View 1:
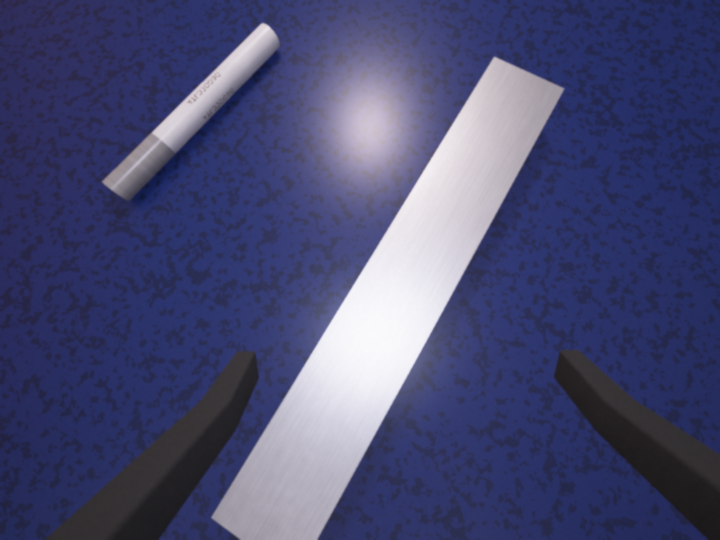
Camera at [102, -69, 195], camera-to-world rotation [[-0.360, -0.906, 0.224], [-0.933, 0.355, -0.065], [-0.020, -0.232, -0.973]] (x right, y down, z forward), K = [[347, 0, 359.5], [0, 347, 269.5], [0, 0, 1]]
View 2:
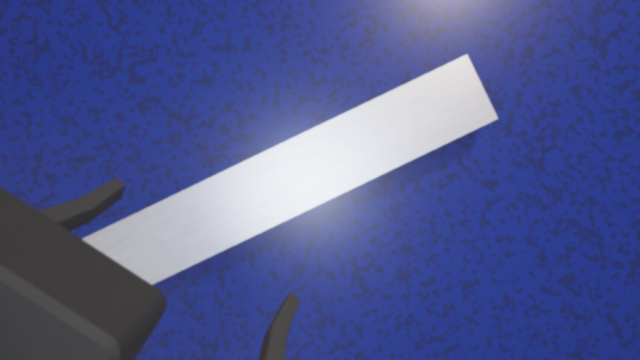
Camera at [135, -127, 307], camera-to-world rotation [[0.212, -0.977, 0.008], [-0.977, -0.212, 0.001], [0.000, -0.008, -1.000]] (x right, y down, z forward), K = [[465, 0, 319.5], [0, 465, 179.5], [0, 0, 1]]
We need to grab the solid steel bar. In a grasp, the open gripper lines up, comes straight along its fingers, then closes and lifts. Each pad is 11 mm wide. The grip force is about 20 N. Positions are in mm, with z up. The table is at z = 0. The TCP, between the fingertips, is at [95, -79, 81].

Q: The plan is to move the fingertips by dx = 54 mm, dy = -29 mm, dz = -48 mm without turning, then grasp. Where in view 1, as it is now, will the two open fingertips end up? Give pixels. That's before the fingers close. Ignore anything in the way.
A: [312, 234] and [505, 232]

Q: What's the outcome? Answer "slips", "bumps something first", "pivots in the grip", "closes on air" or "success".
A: closes on air

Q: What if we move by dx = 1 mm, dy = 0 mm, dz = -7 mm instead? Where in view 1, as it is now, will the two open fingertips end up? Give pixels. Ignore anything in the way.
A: [262, 362] and [544, 361]

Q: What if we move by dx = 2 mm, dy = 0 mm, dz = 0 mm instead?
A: [255, 360] and [553, 359]

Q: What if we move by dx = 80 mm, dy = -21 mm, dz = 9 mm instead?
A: [240, 120] and [512, 116]
